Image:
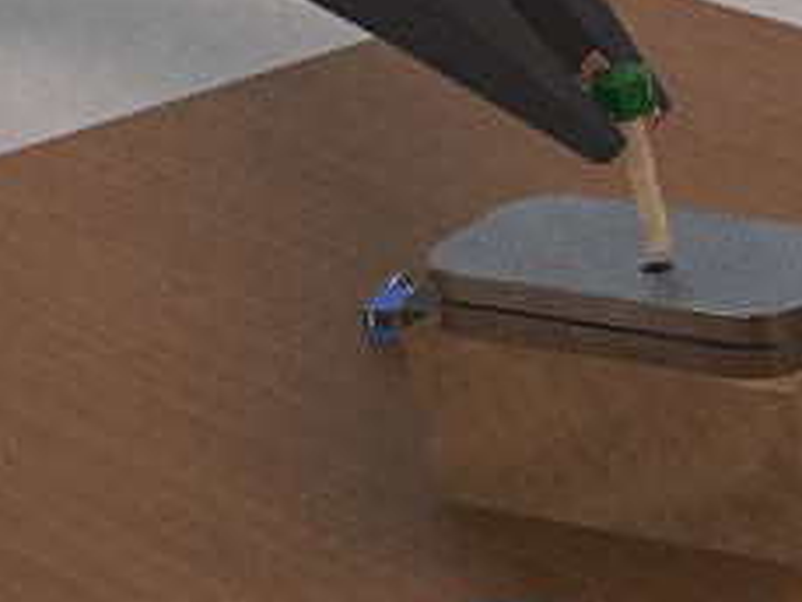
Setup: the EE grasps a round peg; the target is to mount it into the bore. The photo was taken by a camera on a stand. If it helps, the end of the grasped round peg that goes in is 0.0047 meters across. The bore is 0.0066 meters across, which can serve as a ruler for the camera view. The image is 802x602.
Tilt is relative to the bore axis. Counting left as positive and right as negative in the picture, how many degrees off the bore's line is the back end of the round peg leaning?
5°
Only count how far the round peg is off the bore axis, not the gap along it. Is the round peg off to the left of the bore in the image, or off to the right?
It's off to the right.
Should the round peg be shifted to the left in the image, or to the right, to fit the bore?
It should be shifted to the left.
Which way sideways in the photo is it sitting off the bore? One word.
right
